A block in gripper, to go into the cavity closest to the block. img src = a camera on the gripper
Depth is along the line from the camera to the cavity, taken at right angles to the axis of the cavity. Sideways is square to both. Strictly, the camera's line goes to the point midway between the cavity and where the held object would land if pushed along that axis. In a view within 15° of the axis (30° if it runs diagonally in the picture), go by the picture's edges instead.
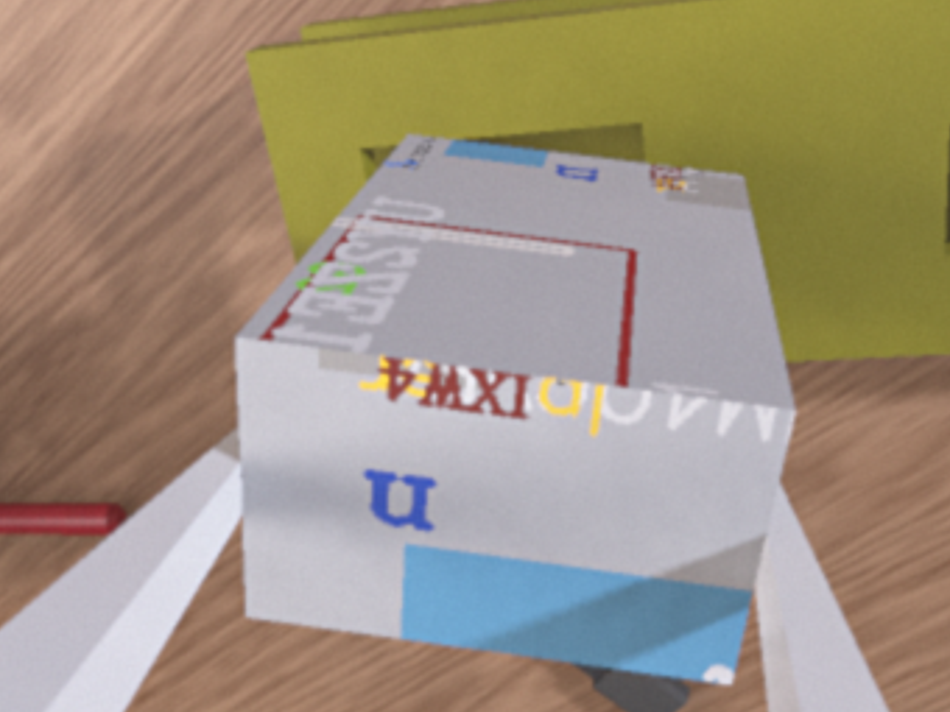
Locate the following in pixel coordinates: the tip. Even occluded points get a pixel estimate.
[563, 255]
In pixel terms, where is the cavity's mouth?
[510, 225]
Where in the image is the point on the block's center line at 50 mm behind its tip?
[531, 387]
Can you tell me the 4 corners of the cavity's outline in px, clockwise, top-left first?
[359, 148], [642, 122], [657, 299], [393, 315]
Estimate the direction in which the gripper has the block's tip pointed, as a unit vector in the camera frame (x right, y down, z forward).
[0.09, -0.48, 0.87]
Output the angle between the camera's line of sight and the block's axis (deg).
19°
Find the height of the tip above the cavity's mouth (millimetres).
30 mm
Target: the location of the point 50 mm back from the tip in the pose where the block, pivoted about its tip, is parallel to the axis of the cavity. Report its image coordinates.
[504, 388]
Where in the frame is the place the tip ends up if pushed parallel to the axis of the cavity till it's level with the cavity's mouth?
[587, 202]
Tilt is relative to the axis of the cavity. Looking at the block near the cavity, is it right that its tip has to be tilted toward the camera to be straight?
Yes
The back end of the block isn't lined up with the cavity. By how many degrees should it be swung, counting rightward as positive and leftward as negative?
-3°
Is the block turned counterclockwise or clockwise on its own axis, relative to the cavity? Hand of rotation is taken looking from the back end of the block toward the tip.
clockwise
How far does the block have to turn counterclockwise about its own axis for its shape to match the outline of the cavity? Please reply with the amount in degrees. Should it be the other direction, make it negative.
13
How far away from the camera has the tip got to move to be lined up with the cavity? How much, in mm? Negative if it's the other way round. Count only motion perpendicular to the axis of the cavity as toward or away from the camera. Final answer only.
11
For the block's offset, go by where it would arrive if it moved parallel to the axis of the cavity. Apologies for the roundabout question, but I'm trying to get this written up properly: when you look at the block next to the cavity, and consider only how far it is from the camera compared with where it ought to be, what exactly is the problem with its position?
It's too close to the camera
